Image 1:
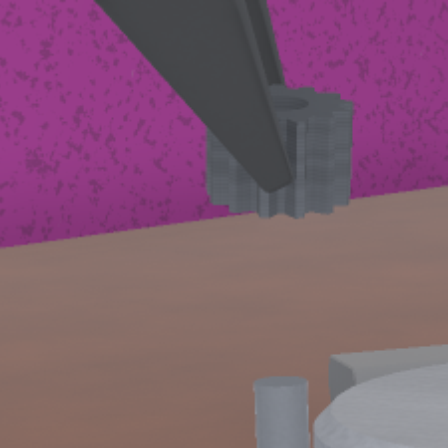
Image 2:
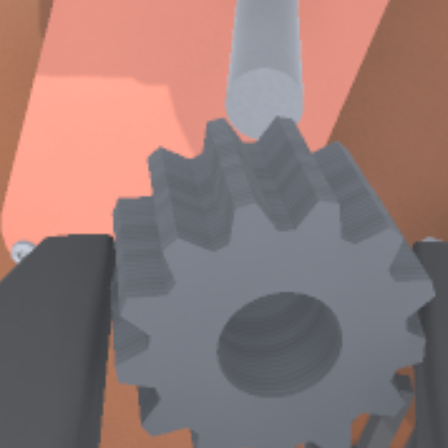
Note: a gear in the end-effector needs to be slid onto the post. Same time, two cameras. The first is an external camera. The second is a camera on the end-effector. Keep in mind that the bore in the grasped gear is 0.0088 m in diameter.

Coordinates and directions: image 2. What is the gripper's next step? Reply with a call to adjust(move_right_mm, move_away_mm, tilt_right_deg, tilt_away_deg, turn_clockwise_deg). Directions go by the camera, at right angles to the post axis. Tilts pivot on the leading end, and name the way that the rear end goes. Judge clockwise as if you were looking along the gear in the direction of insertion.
adjust(1.2, 0.8, -10, 4, 0)
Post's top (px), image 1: [280, 381]
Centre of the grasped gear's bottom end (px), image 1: [278, 196]
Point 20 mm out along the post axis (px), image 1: [275, 256]
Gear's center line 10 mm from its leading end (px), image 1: [279, 134]
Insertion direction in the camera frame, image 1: [0.02, 0.96, 0.28]
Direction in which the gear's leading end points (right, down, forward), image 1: [-0.04, 0.89, 0.45]
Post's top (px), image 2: [264, 105]
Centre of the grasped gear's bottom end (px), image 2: [246, 243]
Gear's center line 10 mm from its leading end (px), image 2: [267, 308]
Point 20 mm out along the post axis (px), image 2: [262, 196]
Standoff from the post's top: 29.3 mm
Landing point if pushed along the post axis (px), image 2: [253, 98]
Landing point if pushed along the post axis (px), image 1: [285, 379]

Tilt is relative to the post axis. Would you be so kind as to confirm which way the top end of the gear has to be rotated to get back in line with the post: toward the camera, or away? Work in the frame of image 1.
Away

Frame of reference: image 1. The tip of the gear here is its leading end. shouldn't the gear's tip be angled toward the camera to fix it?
yes
